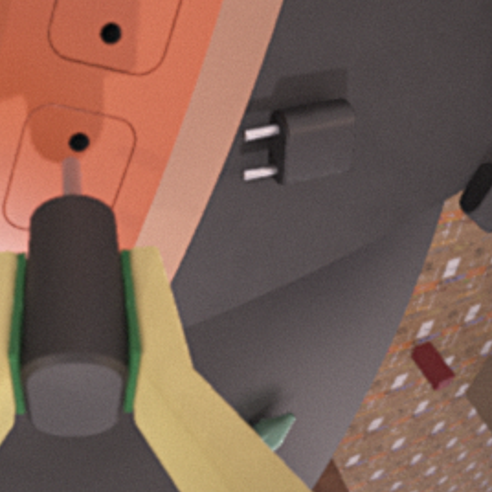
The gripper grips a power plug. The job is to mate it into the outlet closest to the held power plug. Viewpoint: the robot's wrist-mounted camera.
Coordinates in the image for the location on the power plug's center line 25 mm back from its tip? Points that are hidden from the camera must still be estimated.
(74, 278)
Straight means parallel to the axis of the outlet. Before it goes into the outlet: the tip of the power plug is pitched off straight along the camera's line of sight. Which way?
Toward the lens
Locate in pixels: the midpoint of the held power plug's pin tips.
(72, 193)
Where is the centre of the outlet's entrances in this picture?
(68, 176)
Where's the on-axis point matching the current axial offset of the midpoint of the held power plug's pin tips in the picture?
(75, 196)
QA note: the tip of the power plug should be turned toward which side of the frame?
Left
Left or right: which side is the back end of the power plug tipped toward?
Left
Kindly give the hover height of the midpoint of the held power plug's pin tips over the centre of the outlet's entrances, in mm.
10.1
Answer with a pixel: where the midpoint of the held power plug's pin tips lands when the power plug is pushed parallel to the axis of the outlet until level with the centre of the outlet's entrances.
(65, 173)
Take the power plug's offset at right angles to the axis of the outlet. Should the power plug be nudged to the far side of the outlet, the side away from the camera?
Yes
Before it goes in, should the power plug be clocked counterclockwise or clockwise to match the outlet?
clockwise
